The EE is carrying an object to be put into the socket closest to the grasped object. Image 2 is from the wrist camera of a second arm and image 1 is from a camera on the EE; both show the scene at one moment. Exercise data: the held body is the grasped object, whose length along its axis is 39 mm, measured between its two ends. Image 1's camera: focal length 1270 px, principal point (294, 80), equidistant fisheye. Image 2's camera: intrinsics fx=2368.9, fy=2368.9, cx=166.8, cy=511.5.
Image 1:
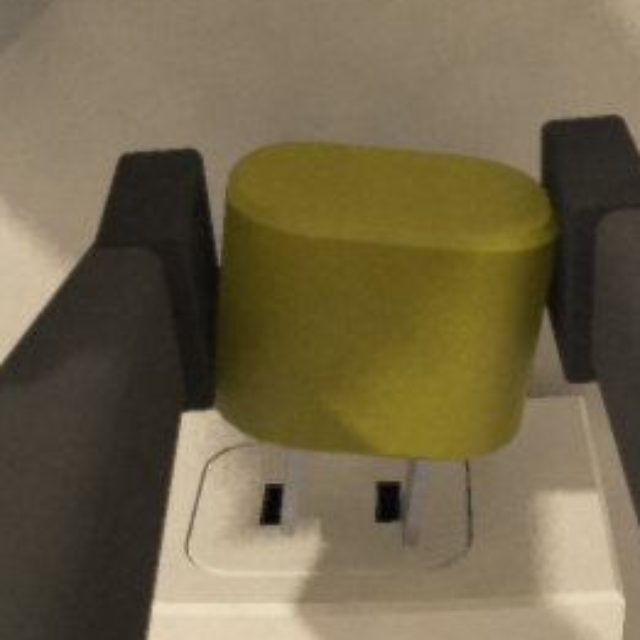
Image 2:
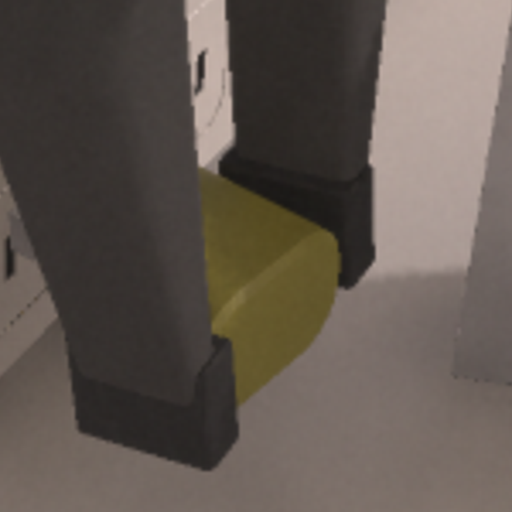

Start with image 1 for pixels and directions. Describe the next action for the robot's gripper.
Swing the object's rear end 10 degrees left, pivoting on its leading end. Twist it 3 degrees clockwise, as seen from its rear end. Move the object 2 mm left and 8 mm to the far side. Then push it straight in.
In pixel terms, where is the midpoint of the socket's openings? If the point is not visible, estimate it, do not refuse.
(331, 502)
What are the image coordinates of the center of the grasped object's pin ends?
(348, 524)
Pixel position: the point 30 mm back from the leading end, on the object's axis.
(383, 277)
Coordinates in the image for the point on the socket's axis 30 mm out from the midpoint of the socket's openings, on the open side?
(309, 267)
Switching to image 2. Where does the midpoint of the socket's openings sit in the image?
(34, 233)
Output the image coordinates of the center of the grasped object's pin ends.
(42, 204)
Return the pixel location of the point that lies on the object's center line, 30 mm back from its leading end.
(215, 298)
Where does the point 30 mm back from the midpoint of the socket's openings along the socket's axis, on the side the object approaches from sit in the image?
(224, 304)
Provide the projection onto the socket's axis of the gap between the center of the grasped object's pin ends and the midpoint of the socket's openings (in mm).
3 mm
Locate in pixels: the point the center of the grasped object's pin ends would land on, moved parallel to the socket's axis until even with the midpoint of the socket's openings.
(25, 198)
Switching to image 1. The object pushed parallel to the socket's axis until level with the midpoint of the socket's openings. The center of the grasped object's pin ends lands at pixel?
(349, 543)
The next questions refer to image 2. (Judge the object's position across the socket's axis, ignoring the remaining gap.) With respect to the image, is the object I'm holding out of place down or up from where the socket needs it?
up
